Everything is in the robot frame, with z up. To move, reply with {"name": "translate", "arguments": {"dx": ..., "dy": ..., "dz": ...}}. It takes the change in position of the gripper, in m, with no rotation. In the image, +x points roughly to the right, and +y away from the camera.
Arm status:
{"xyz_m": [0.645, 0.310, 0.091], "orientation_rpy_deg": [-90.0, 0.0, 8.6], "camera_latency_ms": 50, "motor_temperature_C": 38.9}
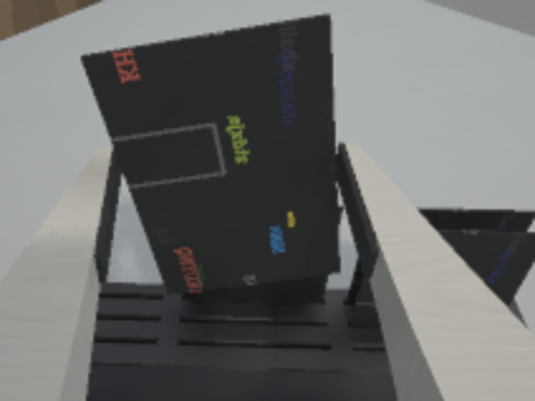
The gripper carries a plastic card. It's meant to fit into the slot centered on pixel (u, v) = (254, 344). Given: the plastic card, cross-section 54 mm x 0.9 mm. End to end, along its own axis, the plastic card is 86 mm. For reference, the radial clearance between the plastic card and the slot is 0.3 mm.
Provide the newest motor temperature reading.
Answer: 38.9 C
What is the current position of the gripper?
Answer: [0.645, 0.310, 0.091]
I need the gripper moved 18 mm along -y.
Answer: {"name": "translate", "arguments": {"dx": 0.000, "dy": -0.018, "dz": 0.000}}
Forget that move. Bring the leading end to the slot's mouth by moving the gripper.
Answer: {"name": "translate", "arguments": {"dx": 0.002, "dy": 0.005, "dz": -0.041}}
